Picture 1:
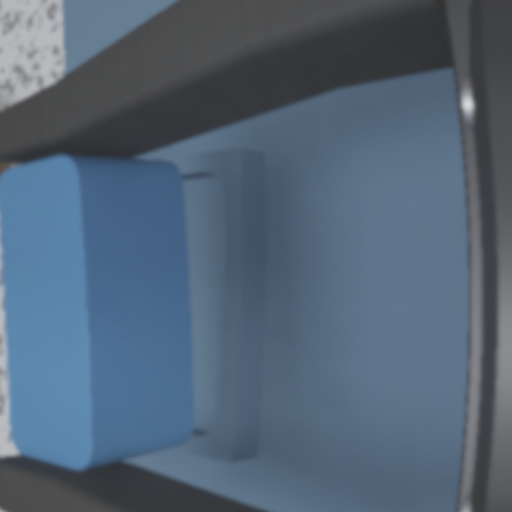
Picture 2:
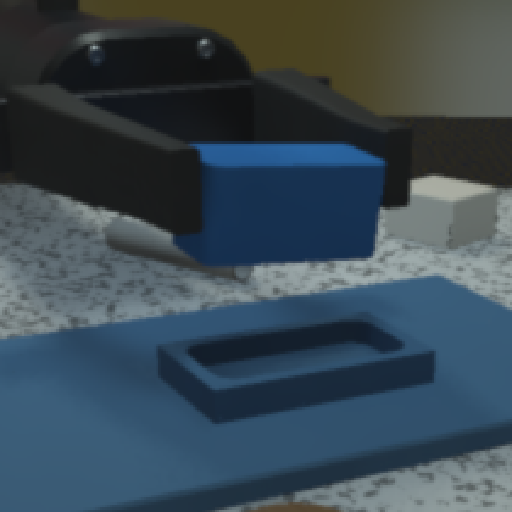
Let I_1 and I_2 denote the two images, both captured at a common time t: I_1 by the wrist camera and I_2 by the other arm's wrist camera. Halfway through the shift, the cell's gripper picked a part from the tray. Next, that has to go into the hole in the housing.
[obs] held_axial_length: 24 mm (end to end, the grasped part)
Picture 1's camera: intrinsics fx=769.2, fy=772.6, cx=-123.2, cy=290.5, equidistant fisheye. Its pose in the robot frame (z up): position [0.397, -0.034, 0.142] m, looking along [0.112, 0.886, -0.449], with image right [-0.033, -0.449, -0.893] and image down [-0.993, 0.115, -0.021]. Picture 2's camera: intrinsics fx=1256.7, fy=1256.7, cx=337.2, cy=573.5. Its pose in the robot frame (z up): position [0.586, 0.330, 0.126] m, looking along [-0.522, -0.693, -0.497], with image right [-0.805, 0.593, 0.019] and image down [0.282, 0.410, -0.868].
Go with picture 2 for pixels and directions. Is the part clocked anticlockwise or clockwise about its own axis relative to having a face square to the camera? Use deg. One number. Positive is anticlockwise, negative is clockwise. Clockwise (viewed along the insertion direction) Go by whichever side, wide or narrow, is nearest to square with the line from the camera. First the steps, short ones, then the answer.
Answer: Across its leading end, its midline runs from (185, 254) to (357, 246)
Square to the camera, that would run from (177, 239) to (371, 260)
So it's rolled about 29° anticlockwise
Answer: 29

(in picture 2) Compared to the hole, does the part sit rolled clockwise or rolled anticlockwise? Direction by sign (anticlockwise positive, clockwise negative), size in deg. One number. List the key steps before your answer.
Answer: Across its leading end, its midline runs from (185, 254) to (357, 246)
Matched to the hole, that would run from (184, 253) to (358, 246)
So it's rolled about 1° anticlockwise
Answer: 1

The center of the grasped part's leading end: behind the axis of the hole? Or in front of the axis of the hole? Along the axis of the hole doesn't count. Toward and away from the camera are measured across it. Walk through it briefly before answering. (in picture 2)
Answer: Picture 2: leading end at (274, 250), hole at (296, 347)
Picture 1: leading end at (146, 303), hole at (175, 303)
Let g be the gap along the axis, d the offset away from picture 2's camera, and s the offset to the right in picture 2
s ≈ -5.6 mm
In picture 2 it looks 24.6 mm out along the axis: 0.94 g + 0.34 d = 24.6
In picture 1 it looks 5.3 mm out along the axis: 0.66 g - 0.67 d + 0.35 s = 5.3
Solving: g = 22.2 mm, d = 11.0 mm
Answer: Behind

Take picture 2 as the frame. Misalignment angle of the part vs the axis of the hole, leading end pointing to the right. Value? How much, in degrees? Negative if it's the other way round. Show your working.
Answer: Leading end at (274, 250)
20 mm back along its center line: (281, 170)
If it were straight, that would be at (274, 170)
The difference has a component of 7.6 px to the right
At about 4.02 px/mm, that's 7.6 / 4.02 = 1.9 mm
Its tail end leans asin(1.9 / 20) = 5° that way, so its leading end points to the left
Answer: -5

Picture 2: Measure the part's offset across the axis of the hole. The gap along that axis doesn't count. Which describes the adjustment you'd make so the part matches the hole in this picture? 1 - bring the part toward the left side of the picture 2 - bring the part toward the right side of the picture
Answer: 2

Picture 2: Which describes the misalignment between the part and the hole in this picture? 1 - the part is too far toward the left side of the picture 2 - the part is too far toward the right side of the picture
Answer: 1
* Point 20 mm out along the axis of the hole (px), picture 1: (108, 302)
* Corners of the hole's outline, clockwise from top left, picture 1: (131, 181), (225, 168), (218, 440), (125, 421)
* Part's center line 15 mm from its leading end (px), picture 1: (83, 310)
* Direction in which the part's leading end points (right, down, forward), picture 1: [0.91, -0.06, 0.41]
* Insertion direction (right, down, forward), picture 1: [0.89, 0.02, 0.45]
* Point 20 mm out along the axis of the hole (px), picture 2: (296, 271)
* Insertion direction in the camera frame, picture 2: [-0.02, 0.87, 0.50]
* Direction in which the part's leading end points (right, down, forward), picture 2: [-0.11, 0.86, 0.49]
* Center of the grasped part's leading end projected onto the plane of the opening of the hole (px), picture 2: (275, 333)
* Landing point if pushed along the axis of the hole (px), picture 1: (219, 305)

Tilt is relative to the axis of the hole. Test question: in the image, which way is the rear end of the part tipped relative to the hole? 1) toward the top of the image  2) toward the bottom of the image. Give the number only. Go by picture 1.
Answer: 2

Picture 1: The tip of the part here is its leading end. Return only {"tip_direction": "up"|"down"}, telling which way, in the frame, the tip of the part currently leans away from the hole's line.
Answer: {"tip_direction": "up"}
